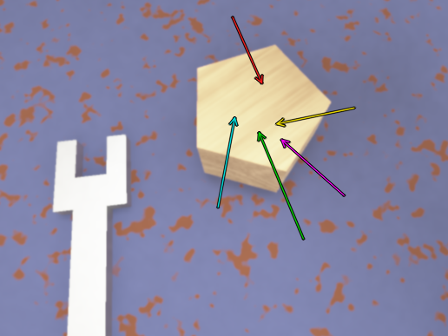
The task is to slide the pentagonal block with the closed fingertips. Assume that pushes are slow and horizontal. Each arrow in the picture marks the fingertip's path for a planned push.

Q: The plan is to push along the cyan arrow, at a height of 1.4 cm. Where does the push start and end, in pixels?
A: From (218, 207) to (234, 117)

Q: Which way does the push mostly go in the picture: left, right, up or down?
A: up

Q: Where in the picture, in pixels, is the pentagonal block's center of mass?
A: (255, 122)

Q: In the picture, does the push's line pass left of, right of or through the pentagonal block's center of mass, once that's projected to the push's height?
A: Left of it

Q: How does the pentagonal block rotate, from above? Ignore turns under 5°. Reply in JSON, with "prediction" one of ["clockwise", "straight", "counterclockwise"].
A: {"prediction": "clockwise"}
